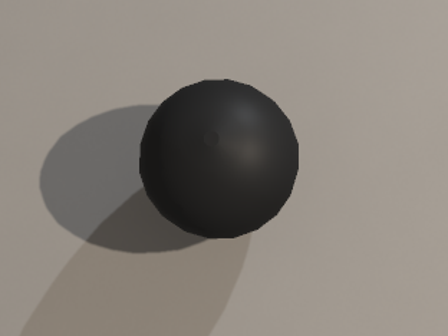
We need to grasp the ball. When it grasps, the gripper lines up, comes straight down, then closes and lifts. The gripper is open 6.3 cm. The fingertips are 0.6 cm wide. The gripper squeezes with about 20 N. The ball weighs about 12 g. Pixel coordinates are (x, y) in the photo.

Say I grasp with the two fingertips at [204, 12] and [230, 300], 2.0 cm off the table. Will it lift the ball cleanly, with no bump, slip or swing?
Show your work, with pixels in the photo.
Way in: clear.
The fingers overlap it by 1.4 cm from their tips.
Width at the pads: 3.2 cm
Once gripped, the pads press on it about 10° from head-on.
Weight: about 12 g
Center of mass: [219, 159], 0.1 cm horizontally from the middle of where it's gripped
The pads can hold that.
Answer: Yes.
